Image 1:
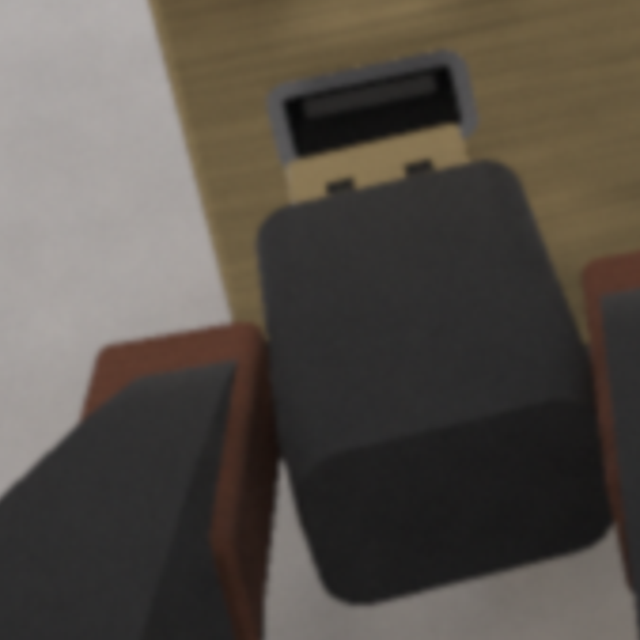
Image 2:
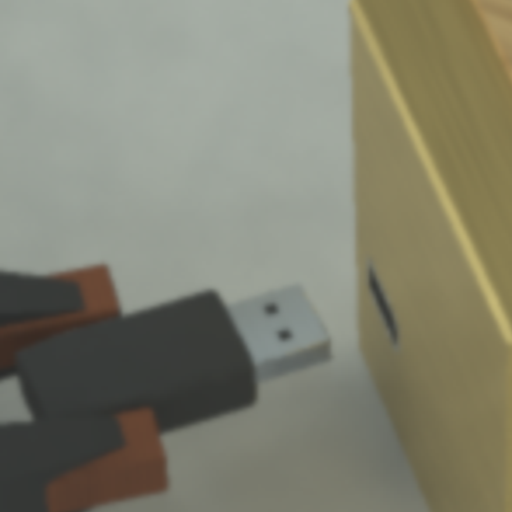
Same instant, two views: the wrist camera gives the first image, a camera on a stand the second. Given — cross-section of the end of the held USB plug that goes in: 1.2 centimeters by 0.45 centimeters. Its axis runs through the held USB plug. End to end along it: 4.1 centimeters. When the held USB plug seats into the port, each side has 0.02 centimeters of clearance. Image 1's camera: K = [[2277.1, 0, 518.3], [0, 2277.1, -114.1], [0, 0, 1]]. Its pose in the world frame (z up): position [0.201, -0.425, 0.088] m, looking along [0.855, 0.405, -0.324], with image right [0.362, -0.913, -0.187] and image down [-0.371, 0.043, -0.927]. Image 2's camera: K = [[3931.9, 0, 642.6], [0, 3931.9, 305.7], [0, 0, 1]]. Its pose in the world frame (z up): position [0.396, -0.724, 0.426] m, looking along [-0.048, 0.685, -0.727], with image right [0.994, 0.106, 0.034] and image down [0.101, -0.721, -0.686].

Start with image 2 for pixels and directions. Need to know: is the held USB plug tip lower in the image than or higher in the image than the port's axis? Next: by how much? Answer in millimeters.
Lower, 0.1 mm

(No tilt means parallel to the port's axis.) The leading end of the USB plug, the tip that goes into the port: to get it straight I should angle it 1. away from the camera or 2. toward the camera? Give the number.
2

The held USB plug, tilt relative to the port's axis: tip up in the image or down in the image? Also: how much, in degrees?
Up, 3.5 deg
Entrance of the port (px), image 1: (372, 111)
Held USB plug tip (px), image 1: (377, 171)
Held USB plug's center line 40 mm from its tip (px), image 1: (456, 488)
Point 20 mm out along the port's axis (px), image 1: (379, 238)
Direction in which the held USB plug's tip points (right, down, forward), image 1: [-0.16, -0.30, 0.94]
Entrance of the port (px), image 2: (383, 304)
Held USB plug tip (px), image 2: (316, 321)
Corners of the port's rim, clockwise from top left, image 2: (369, 261), (396, 322), (396, 347), (369, 286)
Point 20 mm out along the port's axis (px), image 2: (246, 337)
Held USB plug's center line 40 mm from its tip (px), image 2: (45, 404)
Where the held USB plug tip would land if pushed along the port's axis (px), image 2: (383, 305)
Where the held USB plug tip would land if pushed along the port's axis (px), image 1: (374, 112)
